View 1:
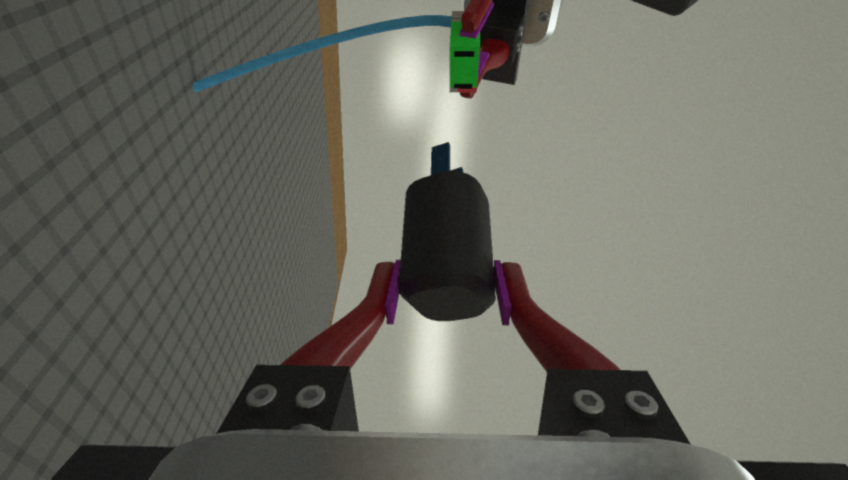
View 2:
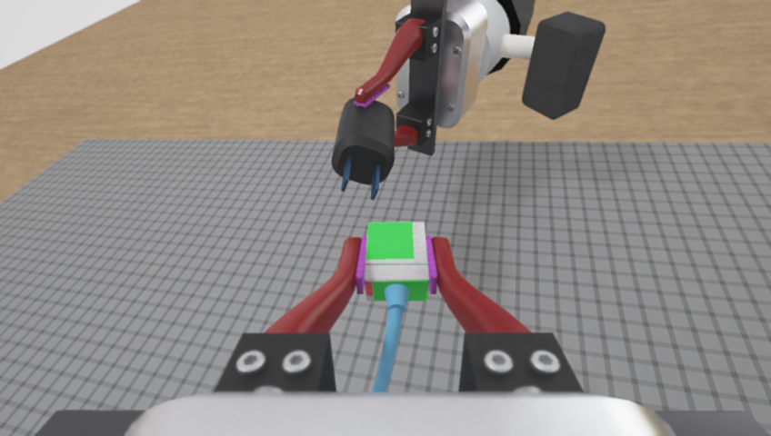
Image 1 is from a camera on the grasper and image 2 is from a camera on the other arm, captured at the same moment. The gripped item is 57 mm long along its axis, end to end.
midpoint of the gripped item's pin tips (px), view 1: (447, 157)
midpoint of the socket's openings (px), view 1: (463, 70)
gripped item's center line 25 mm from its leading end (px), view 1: (447, 214)
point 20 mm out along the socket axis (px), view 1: (462, 106)
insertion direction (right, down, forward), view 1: [0.07, -0.83, 0.55]
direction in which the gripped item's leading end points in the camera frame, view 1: [0.03, -0.83, 0.56]
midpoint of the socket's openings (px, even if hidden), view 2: (396, 233)
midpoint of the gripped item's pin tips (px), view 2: (359, 190)
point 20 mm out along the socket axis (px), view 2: (396, 196)
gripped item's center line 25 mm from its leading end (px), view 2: (363, 154)
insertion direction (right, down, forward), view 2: [-0.01, 0.68, -0.73]
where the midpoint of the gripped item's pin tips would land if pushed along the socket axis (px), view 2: (354, 242)
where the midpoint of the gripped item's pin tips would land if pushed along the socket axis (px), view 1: (451, 104)
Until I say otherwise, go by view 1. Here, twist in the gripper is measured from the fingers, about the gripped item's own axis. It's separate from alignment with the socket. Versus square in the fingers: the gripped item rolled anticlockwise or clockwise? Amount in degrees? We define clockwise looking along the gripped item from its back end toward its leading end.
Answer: 22° anticlockwise
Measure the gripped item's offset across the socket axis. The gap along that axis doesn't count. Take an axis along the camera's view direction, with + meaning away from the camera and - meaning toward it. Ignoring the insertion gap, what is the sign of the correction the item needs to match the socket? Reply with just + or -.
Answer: -
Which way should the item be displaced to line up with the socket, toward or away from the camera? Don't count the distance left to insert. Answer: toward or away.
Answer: toward
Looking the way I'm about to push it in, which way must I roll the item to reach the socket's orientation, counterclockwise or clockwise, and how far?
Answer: Clockwise, 22°.
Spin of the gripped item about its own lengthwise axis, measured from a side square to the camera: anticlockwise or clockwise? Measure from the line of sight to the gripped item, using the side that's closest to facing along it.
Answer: anticlockwise
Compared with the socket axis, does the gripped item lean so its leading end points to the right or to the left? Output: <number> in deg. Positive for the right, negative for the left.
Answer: -2
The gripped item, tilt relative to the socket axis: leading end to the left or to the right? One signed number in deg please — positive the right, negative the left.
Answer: -2
